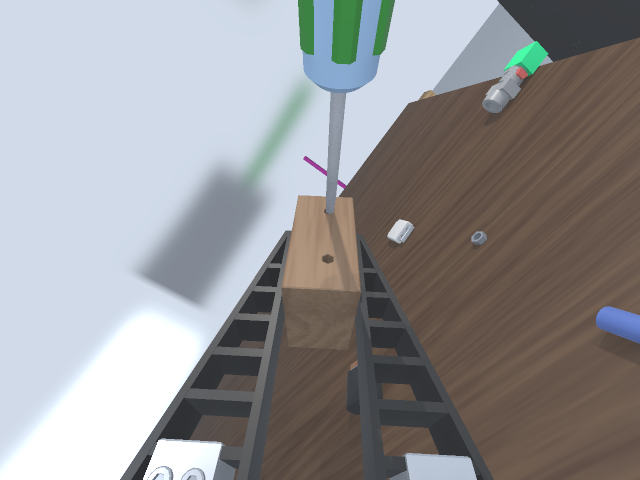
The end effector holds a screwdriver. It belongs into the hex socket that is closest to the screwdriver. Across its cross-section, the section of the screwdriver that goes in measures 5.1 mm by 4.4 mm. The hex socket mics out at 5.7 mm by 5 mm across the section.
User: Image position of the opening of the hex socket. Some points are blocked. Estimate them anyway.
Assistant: (329, 211)
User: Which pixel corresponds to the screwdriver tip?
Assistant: (330, 210)
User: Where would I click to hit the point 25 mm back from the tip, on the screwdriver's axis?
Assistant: (332, 179)
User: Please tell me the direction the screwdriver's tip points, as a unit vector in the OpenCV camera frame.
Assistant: [-0.01, 0.49, 0.87]
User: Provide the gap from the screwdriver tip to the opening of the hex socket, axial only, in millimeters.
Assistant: 1 mm
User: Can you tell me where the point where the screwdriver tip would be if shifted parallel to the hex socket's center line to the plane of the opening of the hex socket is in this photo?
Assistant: (329, 212)
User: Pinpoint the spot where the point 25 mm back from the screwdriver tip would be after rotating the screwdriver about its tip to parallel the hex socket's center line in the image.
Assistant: (332, 168)
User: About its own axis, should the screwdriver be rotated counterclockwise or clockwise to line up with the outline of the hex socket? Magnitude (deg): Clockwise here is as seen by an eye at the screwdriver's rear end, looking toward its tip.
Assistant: Unclear from this view: somewhere between 28.0° clockwise and 14.0° counterclockwise. I'd look again from closer, or from another side.
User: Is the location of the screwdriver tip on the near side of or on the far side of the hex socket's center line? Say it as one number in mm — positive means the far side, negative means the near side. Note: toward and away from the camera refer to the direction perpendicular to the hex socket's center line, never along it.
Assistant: -1
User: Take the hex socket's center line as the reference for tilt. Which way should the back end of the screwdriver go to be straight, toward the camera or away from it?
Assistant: Away from the camera, by 17.7°.
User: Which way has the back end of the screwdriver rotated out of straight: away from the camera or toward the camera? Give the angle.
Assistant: Toward the camera, 17.7°
